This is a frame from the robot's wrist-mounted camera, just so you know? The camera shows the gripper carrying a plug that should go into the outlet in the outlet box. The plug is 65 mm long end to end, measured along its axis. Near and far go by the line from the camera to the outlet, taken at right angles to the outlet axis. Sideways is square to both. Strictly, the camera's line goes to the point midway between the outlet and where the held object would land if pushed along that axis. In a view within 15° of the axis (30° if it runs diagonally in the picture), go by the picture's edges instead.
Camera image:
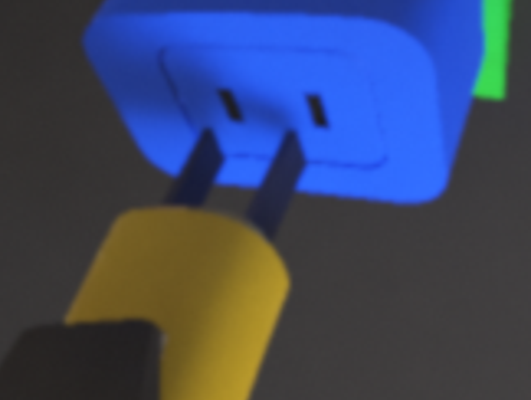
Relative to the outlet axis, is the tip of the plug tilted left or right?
Right
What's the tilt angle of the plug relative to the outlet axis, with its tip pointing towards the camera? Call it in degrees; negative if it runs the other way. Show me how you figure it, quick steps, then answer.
Tip at [256, 143]
20 mm back along its center line: [199, 259]
If it were straight, that would be at [204, 269]
The difference has a component of 6.9 px closer to the camera
At about 3.32 px/mm, that's 6.9 / 3.32 = 2.1 mm
Its rear end leans asin(2.1 / 20) = 6° that way, so its tip points farther from the camera
=> -6
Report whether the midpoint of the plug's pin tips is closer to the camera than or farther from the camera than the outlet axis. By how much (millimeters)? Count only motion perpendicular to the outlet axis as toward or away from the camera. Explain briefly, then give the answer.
Tip at [256, 143], outlet at [273, 108]
Gap along the axis ≈ 3.1 mm
Pushed straight in, it lands at [264, 125]
Its miss has a component of 19.8 px farther from the camera
Scale that way ≈ 4.26 px/mm
Offset = 19.8 / 4.26 = 4.6 mm
=> 4.6 mm farther
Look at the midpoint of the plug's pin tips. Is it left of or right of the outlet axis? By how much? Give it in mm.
0.1 mm left
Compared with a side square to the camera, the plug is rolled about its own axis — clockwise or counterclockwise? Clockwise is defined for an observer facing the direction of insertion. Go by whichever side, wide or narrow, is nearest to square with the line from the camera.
Counterclockwise
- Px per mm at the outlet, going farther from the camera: 4.4
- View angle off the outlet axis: 54 deg
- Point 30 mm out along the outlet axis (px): [192, 305]
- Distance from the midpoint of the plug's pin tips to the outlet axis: 4.7 mm
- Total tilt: 7 deg
